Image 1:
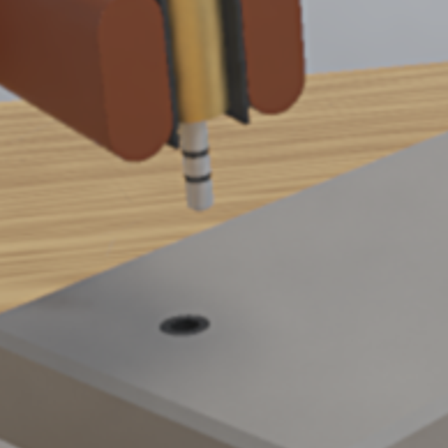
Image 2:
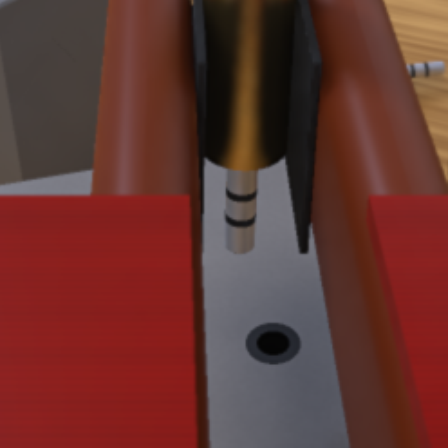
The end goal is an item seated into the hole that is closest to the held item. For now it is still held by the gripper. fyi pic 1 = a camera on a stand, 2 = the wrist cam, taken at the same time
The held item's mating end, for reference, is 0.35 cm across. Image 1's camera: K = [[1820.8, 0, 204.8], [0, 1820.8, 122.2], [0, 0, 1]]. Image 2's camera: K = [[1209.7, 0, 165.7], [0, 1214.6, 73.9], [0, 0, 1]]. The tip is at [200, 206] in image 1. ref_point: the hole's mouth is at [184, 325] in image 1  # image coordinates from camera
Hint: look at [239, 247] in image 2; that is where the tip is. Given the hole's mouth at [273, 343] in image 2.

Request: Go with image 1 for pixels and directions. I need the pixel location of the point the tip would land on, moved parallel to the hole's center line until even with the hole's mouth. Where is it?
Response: [209, 318]
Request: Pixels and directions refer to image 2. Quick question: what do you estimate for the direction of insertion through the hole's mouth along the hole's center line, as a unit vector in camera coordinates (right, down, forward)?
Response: [0.07, 0.82, 0.56]
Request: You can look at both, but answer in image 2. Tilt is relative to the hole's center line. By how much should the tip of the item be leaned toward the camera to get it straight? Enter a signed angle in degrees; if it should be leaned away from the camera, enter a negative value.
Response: -5°
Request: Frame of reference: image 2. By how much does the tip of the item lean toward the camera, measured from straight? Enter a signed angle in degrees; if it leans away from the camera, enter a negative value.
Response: 5°
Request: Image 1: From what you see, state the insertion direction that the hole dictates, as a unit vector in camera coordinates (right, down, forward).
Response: [0.07, 0.95, 0.30]
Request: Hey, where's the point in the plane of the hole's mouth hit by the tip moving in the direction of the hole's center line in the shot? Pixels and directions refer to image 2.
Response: [243, 342]
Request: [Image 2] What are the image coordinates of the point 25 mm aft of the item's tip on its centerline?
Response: [246, 58]
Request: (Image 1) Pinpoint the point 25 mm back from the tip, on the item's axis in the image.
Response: [183, 26]
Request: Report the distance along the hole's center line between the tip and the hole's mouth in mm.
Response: 16 mm
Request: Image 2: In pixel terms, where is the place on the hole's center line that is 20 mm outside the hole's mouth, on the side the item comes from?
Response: [270, 219]
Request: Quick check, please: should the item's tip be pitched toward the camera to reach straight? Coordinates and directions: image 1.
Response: Yes
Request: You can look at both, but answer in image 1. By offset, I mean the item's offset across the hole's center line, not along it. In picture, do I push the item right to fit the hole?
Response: No
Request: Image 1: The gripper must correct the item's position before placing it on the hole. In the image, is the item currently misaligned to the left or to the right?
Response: To the right
